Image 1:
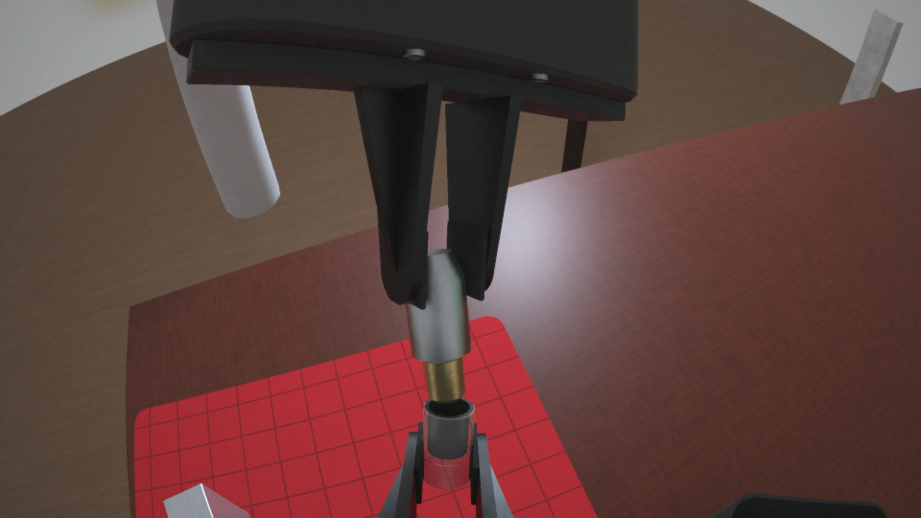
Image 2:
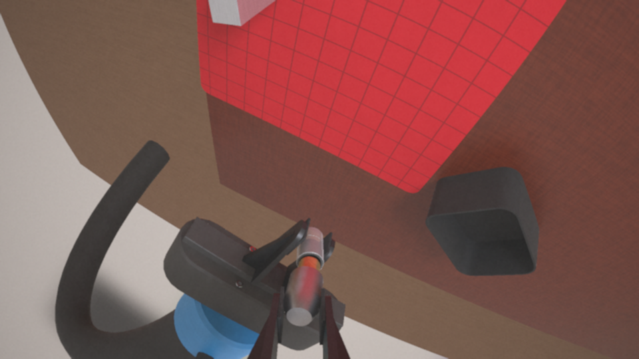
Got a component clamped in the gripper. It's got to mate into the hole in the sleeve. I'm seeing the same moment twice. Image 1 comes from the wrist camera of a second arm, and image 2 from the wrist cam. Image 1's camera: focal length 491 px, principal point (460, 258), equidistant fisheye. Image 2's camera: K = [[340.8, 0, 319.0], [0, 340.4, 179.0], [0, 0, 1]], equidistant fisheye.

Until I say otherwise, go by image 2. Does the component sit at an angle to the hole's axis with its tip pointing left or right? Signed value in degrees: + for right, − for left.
+5.6
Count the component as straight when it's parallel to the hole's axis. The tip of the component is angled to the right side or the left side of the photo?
It is angled to the right side.
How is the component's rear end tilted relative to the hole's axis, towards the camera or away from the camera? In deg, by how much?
Towards, 5.5 degrees
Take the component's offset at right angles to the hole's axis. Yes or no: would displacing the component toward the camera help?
No
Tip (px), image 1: (446, 397)
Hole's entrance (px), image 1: (449, 406)
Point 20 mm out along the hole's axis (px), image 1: (452, 338)
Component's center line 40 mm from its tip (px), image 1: (431, 253)
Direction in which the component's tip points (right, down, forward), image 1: [0.09, 0.98, 0.17]
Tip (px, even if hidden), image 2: (309, 263)
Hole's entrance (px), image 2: (310, 263)
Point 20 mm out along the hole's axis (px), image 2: (309, 289)
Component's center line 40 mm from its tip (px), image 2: (299, 316)
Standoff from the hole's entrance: 2.1 mm
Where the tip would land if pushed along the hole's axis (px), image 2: (309, 261)
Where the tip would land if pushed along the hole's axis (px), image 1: (446, 404)
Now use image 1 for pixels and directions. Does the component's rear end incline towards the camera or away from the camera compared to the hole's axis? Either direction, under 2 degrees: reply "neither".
neither
